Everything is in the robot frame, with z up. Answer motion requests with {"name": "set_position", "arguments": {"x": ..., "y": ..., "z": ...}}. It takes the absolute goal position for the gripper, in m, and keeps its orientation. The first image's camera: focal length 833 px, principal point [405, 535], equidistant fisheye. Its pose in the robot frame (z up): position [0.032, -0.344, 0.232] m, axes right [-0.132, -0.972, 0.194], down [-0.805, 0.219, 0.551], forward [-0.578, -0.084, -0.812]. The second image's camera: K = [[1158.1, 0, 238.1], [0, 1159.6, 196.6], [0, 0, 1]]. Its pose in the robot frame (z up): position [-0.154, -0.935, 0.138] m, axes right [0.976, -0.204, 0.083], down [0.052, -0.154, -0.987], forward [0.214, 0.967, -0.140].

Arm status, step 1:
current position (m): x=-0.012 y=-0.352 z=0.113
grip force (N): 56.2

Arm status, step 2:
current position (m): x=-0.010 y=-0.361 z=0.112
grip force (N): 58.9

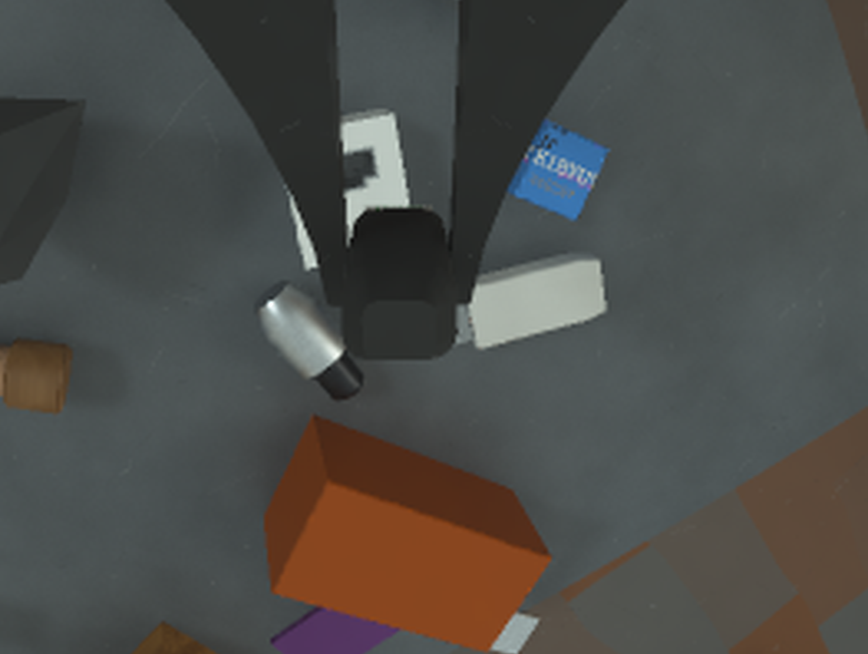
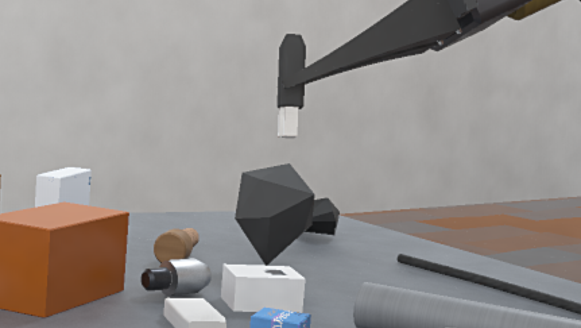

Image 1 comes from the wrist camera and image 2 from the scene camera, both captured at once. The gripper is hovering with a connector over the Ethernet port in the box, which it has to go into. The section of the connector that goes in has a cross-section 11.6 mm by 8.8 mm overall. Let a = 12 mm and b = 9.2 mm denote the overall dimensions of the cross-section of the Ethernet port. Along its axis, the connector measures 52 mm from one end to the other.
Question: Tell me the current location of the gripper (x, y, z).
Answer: x=-0.010 y=-0.361 z=0.112
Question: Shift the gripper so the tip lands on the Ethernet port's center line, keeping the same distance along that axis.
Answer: {"name": "set_position", "arguments": {"x": -0.010, "y": -0.362, "z": 0.112}}
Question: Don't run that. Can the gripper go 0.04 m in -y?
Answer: {"name": "set_position", "arguments": {"x": -0.010, "y": -0.401, "z": 0.112}}
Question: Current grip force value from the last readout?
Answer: 58.9 N
